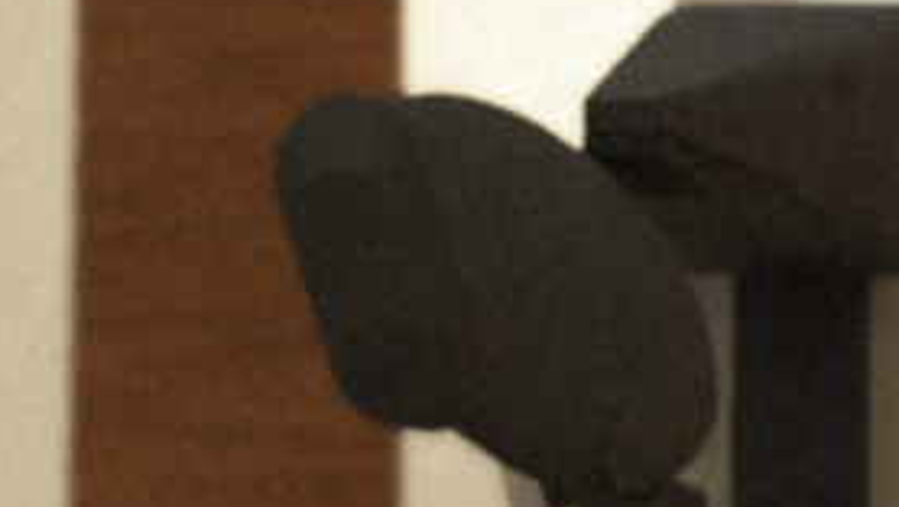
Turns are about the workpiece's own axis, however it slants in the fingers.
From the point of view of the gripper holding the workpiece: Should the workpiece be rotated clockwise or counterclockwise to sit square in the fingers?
Counterclockwise
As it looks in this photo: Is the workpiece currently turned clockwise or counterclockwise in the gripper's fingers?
Counterclockwise
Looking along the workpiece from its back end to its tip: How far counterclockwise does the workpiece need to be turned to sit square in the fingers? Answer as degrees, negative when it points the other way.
20
